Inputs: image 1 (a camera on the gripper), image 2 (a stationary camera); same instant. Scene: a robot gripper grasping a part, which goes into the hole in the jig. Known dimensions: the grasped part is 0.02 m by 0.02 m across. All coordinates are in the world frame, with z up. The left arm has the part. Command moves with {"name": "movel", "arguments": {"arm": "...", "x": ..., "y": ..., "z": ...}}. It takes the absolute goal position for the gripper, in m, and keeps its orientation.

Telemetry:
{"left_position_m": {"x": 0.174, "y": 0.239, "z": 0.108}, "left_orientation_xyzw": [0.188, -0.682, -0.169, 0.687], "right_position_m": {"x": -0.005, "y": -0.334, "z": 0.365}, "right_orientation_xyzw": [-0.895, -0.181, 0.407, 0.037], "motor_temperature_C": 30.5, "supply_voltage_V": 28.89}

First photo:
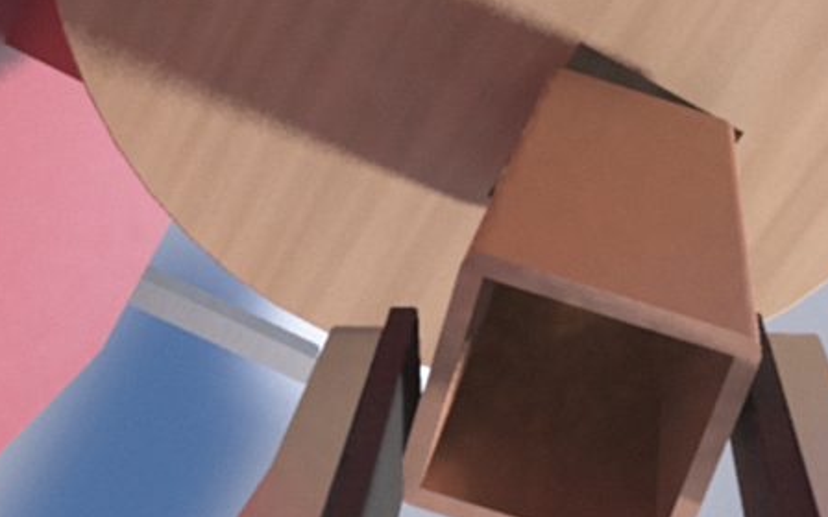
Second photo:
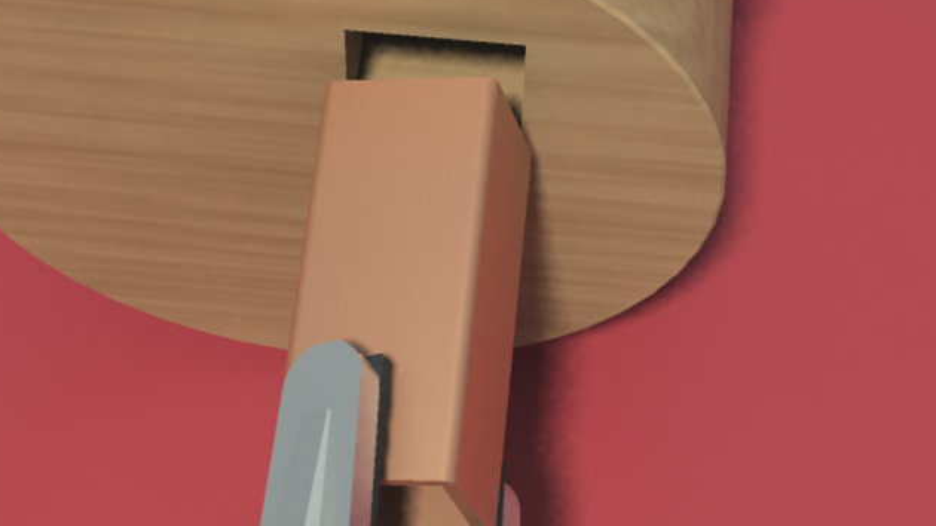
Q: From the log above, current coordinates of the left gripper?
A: {"x": 0.174, "y": 0.239, "z": 0.108}

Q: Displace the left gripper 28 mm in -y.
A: {"name": "movel", "arguments": {"arm": "left", "x": 0.174, "y": 0.211, "z": 0.108}}
